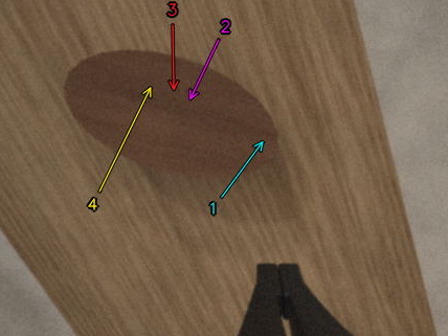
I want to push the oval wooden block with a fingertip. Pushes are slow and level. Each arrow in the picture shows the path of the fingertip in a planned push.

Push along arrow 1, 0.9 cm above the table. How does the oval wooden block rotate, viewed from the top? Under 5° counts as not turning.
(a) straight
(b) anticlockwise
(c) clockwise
b

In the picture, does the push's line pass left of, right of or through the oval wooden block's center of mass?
Right of it

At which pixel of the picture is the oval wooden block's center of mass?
[179, 117]

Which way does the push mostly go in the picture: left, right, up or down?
up
